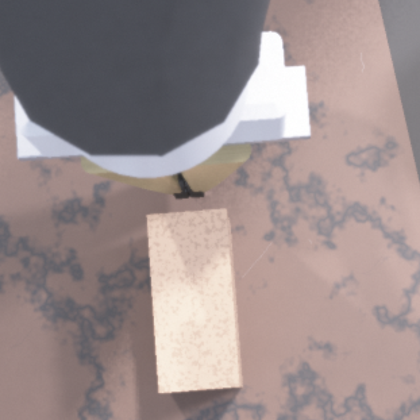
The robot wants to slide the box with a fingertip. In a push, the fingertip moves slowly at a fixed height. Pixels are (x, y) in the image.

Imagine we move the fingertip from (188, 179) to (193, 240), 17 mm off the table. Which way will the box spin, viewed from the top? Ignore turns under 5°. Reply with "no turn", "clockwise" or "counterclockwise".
no turn

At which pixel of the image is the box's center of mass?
(196, 304)

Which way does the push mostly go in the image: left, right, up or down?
down
